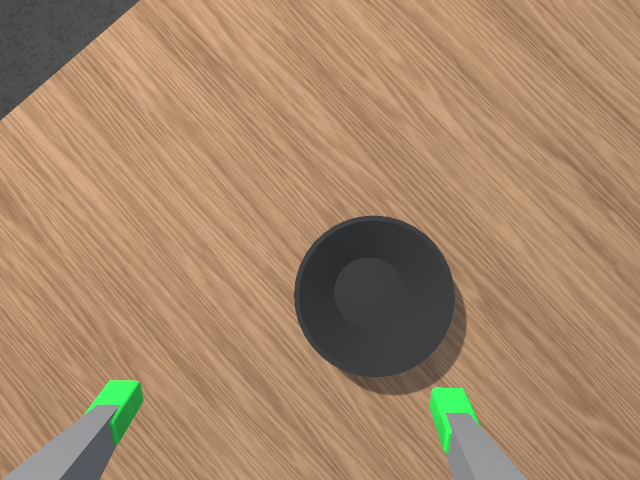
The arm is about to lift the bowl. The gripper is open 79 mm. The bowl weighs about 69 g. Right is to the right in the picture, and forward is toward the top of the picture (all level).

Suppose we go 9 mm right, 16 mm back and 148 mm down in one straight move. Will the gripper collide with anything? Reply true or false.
false
